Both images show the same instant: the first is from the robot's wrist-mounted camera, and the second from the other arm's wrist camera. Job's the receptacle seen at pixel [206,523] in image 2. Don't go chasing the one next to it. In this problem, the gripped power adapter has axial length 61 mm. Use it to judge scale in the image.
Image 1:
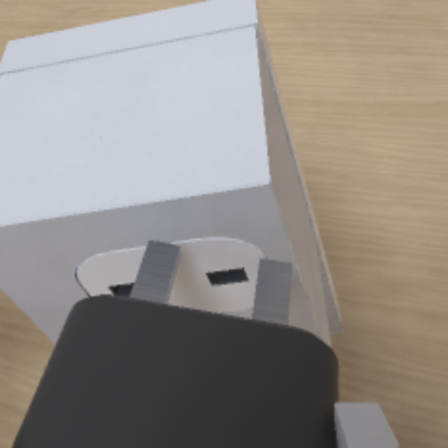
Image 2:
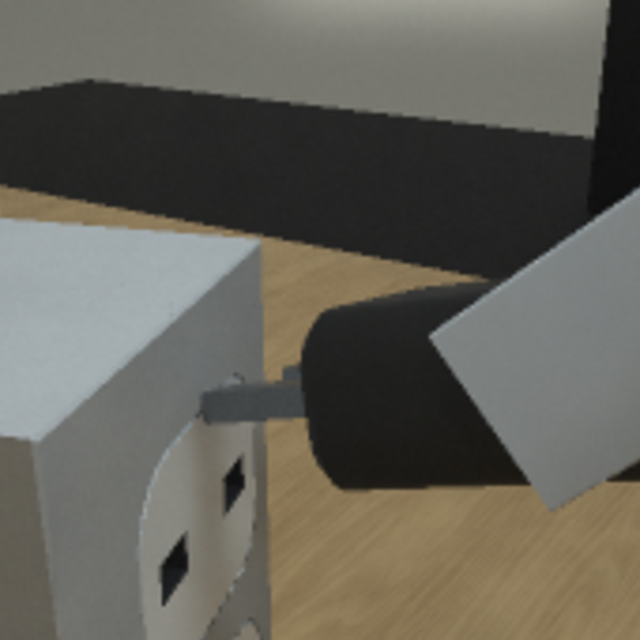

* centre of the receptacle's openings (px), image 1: [178, 283]
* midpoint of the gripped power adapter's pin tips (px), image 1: [219, 256]
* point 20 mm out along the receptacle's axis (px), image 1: [174, 388]
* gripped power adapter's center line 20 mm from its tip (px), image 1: [199, 355]
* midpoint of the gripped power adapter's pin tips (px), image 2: [255, 390]
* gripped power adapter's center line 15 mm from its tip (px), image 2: [353, 382]
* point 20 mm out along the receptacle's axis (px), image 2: [351, 544]
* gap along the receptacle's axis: 3.0 mm
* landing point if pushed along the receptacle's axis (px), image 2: [234, 388]
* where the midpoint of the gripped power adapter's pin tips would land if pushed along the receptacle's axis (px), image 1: [219, 242]
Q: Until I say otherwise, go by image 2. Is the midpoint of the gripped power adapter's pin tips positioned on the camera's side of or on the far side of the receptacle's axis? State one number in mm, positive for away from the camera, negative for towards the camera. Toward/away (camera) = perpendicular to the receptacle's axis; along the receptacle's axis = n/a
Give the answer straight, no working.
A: 3.9
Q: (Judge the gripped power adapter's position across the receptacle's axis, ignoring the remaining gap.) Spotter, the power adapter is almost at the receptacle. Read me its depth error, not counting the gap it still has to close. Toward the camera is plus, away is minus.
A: -3.9 mm
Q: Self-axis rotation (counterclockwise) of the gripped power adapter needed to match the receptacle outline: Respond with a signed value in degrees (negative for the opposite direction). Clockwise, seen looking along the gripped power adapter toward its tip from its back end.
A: 14
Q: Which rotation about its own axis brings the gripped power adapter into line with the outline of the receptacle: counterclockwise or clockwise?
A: counterclockwise
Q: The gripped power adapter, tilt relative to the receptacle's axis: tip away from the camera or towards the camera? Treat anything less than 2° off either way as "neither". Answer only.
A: away
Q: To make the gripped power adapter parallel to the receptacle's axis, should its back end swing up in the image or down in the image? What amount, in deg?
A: 9° down
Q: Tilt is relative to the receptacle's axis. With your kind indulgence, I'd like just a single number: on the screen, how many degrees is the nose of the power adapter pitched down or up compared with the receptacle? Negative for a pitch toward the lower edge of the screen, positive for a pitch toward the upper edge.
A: -9°
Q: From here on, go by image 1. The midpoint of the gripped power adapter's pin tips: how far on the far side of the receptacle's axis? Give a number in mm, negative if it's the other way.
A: -17.1
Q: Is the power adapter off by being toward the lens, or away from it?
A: Toward the lens, 17.1 mm.
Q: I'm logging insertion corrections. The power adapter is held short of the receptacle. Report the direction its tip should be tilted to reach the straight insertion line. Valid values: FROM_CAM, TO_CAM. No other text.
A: TO_CAM
